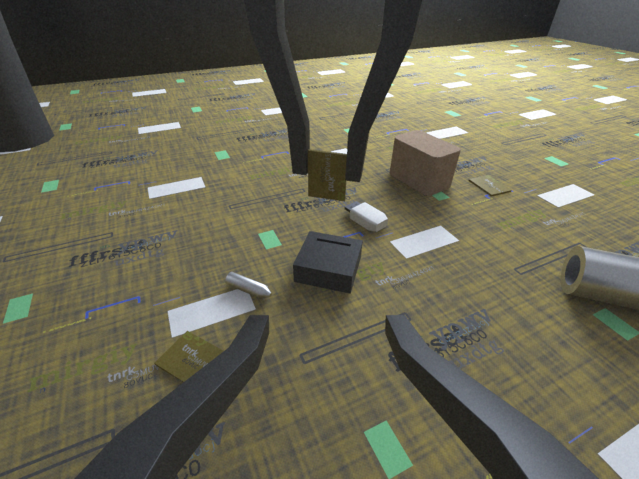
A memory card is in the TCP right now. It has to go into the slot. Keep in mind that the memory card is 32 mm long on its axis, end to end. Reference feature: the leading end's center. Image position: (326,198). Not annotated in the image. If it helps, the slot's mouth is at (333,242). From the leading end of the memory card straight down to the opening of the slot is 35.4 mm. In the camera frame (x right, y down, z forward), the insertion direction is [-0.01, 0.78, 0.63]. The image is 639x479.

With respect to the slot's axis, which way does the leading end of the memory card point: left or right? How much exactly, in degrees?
0°
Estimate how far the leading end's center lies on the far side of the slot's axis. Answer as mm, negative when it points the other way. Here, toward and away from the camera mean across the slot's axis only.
1.5
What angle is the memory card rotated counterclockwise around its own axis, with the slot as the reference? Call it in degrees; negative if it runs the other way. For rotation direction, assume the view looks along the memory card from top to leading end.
2
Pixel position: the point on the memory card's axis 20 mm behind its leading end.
(327,170)
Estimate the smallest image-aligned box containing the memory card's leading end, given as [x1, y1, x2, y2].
[308, 194, 345, 201]
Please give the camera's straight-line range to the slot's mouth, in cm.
24.6 cm
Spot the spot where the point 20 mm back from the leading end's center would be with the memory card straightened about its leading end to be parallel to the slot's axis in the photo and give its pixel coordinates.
(327,170)
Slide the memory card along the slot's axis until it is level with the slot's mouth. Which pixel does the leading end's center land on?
(325,240)
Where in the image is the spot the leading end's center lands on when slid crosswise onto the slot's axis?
(335,199)
